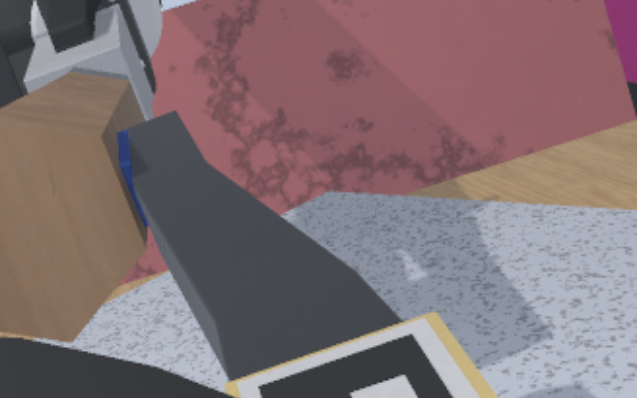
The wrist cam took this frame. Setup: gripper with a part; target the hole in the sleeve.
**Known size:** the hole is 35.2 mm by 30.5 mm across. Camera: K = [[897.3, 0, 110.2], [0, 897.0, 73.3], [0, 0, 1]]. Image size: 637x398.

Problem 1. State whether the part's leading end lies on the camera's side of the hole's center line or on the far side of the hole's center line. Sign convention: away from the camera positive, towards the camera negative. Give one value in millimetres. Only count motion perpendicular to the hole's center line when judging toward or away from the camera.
-5.3
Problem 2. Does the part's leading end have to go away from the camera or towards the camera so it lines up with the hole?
away
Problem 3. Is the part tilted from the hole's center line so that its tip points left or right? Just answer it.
right
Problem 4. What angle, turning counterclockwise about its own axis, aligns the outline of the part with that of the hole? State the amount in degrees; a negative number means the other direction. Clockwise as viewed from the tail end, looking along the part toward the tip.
-1.4
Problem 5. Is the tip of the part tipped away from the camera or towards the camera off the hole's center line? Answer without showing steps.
away
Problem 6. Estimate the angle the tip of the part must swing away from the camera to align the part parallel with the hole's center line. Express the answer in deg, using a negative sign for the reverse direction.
-10.8
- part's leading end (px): (92, 127)
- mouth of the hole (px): (92, 116)
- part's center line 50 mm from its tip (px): (77, 151)
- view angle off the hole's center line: 16.7 degrees
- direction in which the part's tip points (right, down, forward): [0.05, -0.05, 1.00]
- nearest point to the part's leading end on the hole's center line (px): (92, 144)
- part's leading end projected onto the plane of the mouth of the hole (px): (93, 100)
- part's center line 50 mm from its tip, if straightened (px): (90, 191)
